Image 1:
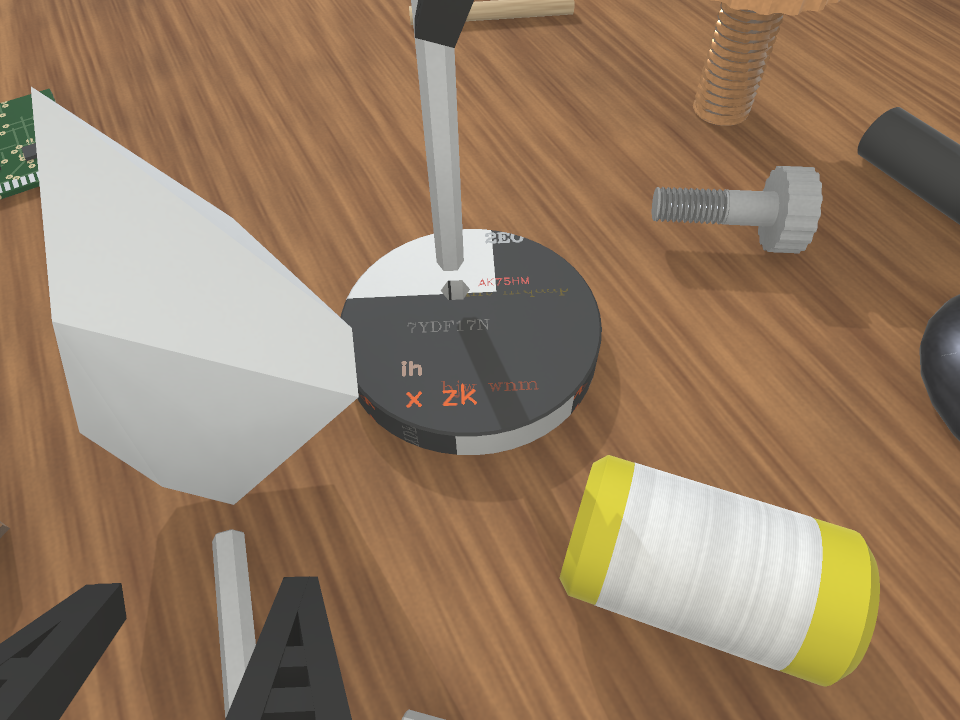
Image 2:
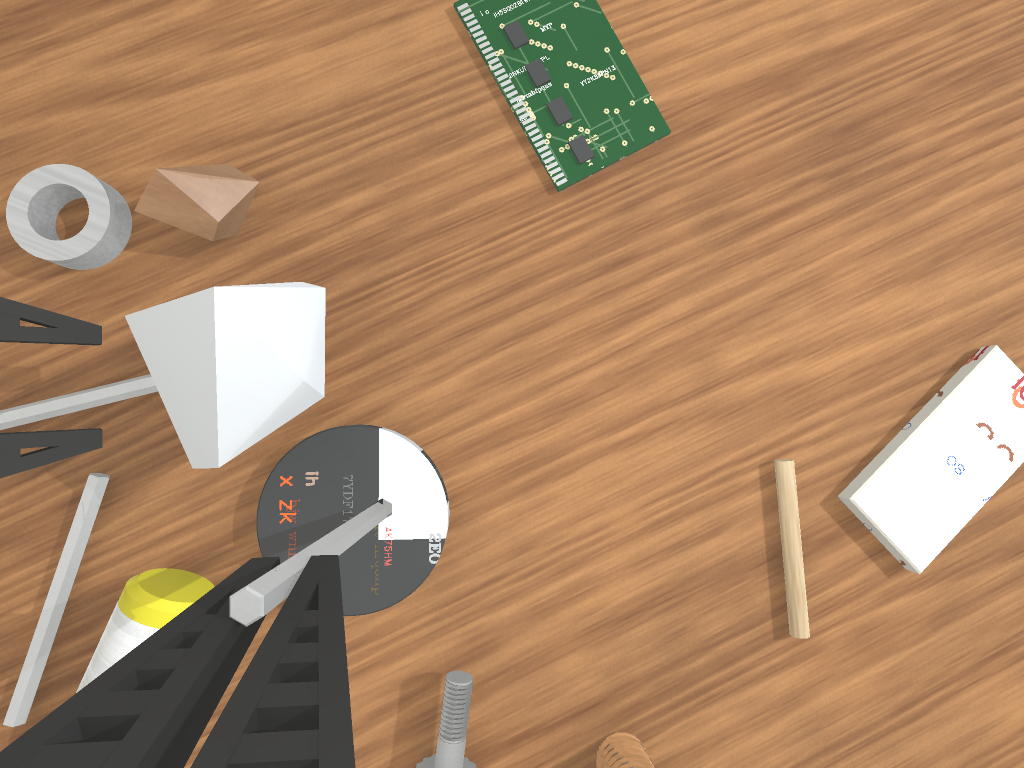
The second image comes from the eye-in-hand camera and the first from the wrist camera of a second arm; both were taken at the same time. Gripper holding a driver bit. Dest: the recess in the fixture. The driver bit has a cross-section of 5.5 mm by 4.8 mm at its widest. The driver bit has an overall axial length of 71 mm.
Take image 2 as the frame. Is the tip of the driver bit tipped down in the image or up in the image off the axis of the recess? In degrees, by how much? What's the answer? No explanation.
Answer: 0°
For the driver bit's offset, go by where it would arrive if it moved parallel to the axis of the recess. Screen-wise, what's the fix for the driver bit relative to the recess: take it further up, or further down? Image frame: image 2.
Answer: Take it further down on the screen.
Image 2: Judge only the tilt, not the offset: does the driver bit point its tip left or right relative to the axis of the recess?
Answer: right
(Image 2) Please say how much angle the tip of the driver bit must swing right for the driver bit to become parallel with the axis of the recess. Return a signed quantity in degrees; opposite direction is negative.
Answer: -4
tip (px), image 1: x=450, y=262
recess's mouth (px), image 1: x=455, y=289
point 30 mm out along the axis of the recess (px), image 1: x=448, y=176
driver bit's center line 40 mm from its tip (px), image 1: x=438, y=93
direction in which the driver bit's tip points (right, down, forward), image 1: [0.01, 0.52, 0.85]
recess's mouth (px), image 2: x=382, y=509
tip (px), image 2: x=378, y=512
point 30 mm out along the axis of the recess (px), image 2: x=358, y=532
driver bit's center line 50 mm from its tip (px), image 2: x=305, y=564
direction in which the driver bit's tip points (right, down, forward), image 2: [0.01, 0.06, 1.00]
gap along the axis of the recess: 7.9 mm
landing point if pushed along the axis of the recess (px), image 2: x=383, y=507
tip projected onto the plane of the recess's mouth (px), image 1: x=452, y=288
